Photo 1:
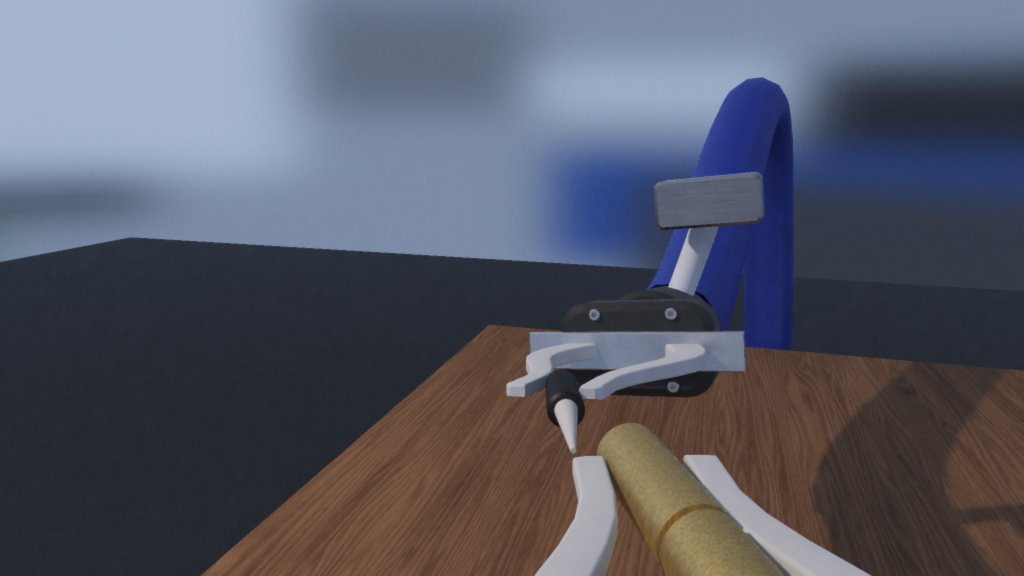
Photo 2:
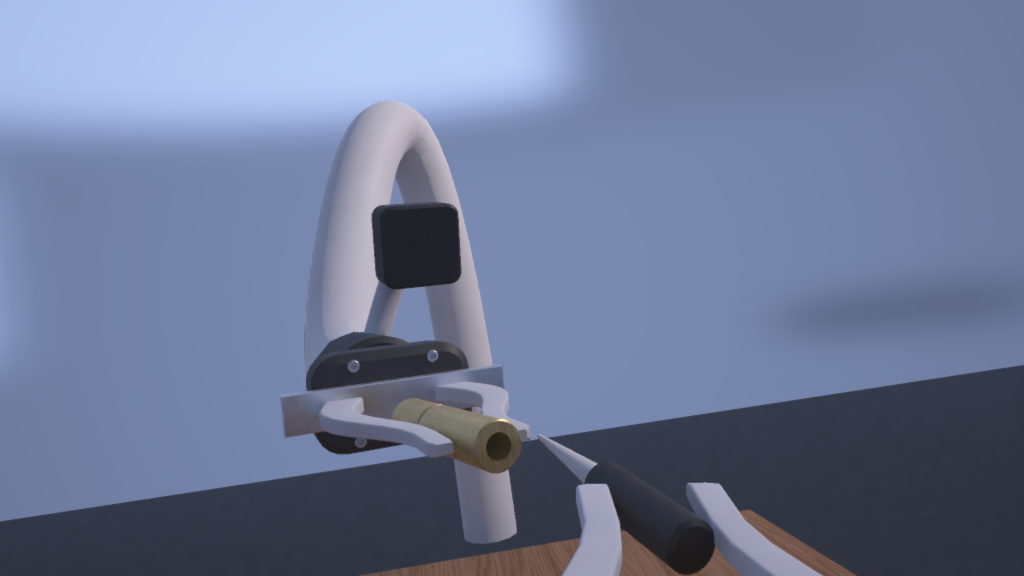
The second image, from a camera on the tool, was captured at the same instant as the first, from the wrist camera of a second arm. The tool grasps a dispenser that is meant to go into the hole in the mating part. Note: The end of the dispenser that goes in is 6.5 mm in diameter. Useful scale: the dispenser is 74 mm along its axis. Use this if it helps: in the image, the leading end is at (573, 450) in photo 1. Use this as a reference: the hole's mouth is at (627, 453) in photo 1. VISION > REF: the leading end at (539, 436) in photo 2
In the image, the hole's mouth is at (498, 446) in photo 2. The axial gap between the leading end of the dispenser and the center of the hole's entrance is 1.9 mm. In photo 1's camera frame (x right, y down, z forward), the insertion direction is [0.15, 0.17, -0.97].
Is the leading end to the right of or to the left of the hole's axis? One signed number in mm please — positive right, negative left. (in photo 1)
-12.2
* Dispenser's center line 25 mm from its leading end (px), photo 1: (568, 422)
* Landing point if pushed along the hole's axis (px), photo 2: (535, 435)

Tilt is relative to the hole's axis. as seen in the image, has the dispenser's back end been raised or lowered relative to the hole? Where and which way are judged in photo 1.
it's been lowered.
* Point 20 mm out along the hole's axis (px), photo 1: (603, 422)
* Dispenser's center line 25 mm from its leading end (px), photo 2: (577, 464)
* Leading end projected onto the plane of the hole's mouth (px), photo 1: (575, 454)

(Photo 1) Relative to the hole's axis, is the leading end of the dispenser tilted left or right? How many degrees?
Left, 10°
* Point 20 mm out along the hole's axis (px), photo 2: (537, 458)
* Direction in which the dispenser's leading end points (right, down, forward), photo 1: [-0.03, 0.07, -1.00]
